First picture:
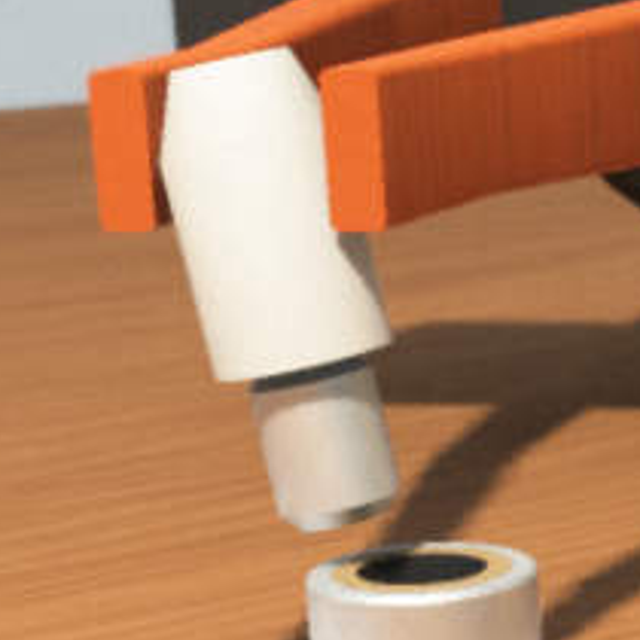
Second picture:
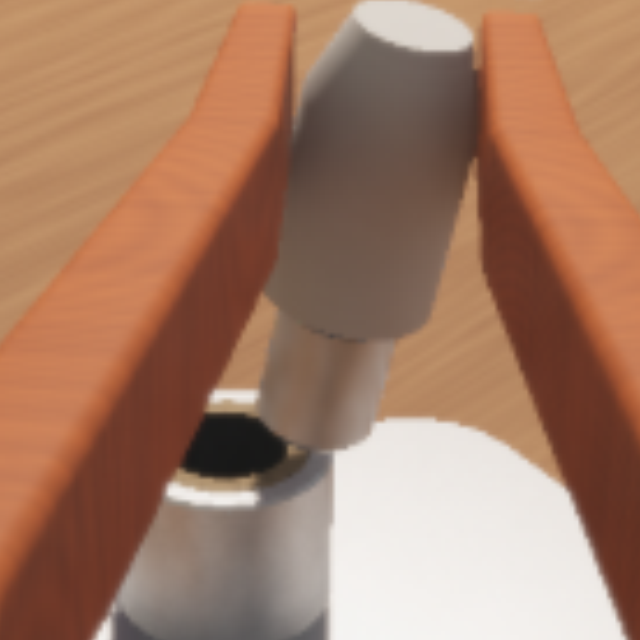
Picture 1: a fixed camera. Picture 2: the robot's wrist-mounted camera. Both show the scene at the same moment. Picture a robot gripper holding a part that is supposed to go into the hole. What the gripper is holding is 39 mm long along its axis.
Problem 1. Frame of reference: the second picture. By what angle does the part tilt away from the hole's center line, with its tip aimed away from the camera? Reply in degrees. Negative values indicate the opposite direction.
+1
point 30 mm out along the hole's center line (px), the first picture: (397, 212)
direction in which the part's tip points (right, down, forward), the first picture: [0.21, 0.95, 0.22]
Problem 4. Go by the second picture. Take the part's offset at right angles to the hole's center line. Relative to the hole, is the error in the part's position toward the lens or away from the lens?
Toward the lens
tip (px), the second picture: (310, 428)
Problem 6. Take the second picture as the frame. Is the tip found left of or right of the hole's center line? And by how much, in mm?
7.4 mm right
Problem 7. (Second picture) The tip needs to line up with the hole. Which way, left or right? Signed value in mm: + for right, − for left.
-7.4
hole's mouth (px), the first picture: (422, 569)
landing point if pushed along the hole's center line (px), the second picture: (309, 463)
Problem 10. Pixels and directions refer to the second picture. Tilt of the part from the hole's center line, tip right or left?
left
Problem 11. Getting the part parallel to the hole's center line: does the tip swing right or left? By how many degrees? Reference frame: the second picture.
11 degrees right
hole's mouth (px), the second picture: (226, 445)
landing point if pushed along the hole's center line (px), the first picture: (348, 559)
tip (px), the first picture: (345, 519)
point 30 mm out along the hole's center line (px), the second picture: (229, 138)
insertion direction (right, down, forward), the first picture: [0.03, 0.96, 0.28]
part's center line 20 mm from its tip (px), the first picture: (287, 289)
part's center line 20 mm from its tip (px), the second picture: (360, 231)
